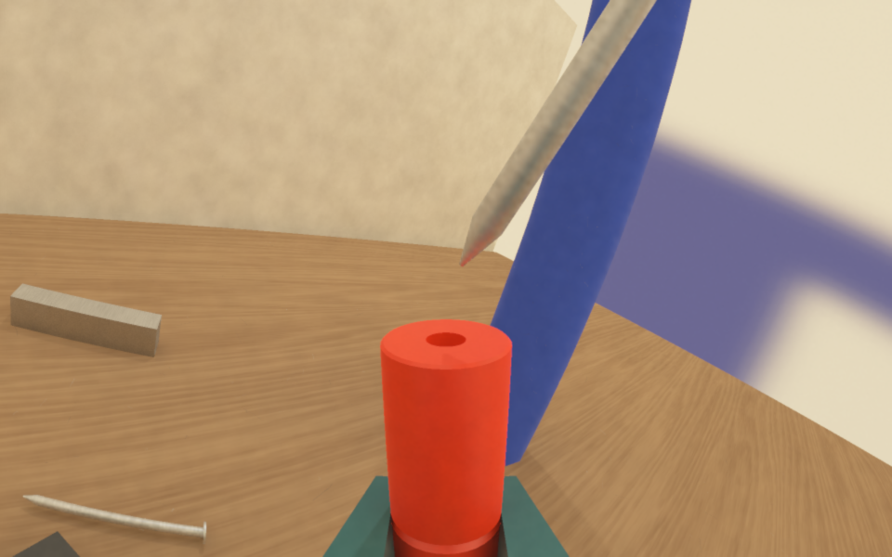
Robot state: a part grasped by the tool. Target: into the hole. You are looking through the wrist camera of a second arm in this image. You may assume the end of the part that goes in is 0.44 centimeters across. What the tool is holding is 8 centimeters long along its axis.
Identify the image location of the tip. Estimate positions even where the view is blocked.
(461, 265)

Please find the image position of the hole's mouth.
(445, 339)

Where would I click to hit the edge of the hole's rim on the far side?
(446, 332)

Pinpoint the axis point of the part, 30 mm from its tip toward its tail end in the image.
(591, 64)

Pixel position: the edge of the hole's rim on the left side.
(425, 339)

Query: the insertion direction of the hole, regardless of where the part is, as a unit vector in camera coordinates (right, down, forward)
[0.00, 0.97, 0.24]

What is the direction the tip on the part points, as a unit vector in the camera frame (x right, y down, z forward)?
[-0.48, 0.75, 0.45]

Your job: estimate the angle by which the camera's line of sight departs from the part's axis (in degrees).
65.7 degrees

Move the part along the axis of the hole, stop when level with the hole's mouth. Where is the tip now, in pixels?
(460, 334)

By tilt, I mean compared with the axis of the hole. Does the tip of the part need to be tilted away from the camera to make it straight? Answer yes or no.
no

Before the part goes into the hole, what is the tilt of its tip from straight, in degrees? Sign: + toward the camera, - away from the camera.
-16.5°

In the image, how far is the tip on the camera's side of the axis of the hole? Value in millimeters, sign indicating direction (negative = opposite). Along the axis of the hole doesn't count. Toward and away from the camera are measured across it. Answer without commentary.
-2

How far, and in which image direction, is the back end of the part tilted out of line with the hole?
29.3° to the right

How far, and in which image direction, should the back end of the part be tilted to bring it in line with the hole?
29.3° to the left

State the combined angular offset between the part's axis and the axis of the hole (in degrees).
33.2 degrees
